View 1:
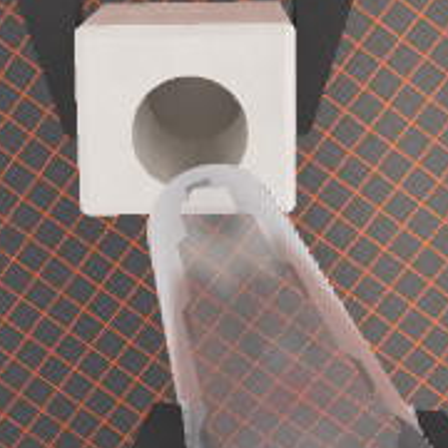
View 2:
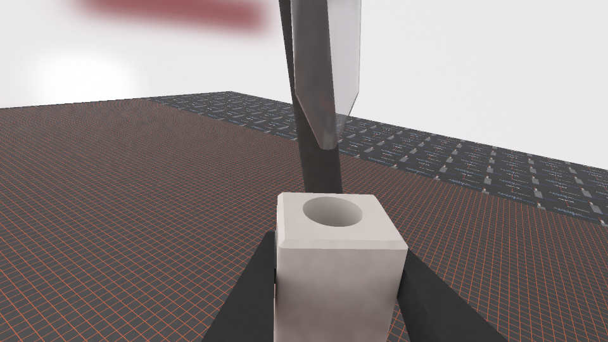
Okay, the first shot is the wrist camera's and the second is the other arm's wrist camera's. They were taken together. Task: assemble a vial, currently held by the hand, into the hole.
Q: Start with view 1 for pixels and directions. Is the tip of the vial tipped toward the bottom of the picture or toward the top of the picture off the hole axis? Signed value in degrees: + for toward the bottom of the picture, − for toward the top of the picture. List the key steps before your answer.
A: Tip at [203, 200]
50 mm back along its center line: [235, 281]
If it were straight, that would be at [199, 279]
The difference has a component of 2.1 px toward the bottom of the picture
At about 6.23 px/mm, that's 2.1 / 6.23 = 0.3 mm
Its tail end leans asin(0.3 / 50) = 0° that way
Answer: 0
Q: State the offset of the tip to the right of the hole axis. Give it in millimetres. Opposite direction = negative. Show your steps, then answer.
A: Tip at [203, 200], hole at [189, 133]
Gap along the axis ≈ 24.3 mm
Pushed straight in, it lands at [205, 172]
Its miss has a component of 15.6 px right
Scale that way ≈ 4.71 px/mm
Offset = 15.6 / 4.71 = 3.3 mm
Answer: 3.3
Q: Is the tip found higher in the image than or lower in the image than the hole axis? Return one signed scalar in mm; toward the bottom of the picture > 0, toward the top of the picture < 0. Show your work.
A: Tip at [203, 200], hole at [189, 133]
Gap along the axis ≈ 24.3 mm
Pushed straight in, it lands at [205, 172]
Its miss has a component of 38.5 px toward the bottom of the picture
Scale that way ≈ 4.61 px/mm
Offset = 38.5 / 4.61 = 8.4 mm
Answer: 8.4
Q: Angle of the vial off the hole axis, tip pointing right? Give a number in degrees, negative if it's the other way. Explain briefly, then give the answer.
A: Tip at [203, 200]
50 mm back along its center line: [235, 281]
If it were straight, that would be at [199, 279]
The difference has a component of 36.2 px right
At about 6.5 px/mm, that's 36.2 / 6.5 = 5.6 mm
Its tail end leans asin(5.6 / 50) = 6° that way, so its tip points left
Answer: -6
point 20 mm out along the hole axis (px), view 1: [187, 153]
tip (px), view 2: [327, 147]
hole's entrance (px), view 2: [332, 210]
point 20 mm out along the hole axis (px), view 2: [338, 164]
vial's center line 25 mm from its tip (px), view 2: [326, 83]
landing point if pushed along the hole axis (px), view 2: [322, 200]
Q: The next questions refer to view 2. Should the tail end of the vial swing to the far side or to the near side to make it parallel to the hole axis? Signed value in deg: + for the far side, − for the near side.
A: 1
